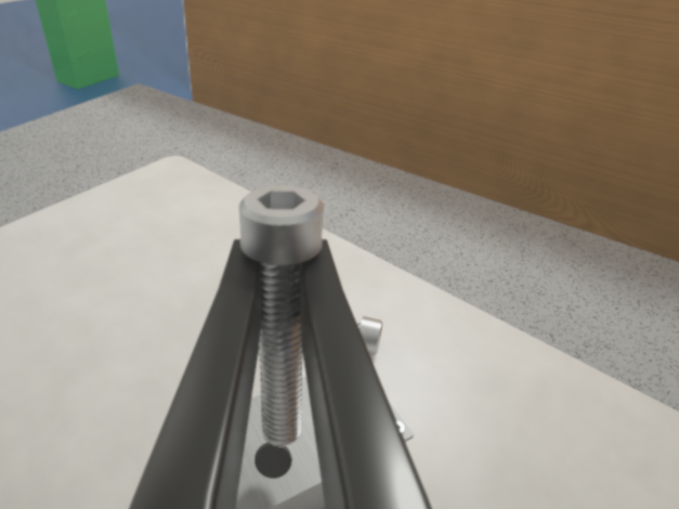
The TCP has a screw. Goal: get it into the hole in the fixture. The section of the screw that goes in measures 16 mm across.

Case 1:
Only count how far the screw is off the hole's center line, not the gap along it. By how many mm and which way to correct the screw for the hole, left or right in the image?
2.7 mm left
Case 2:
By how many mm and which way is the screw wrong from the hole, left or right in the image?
2.7 mm right
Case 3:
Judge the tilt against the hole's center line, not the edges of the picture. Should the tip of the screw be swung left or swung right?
It should be swung left.
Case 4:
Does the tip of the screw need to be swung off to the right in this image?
No.
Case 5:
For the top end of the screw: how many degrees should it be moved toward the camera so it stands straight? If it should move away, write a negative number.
+8°
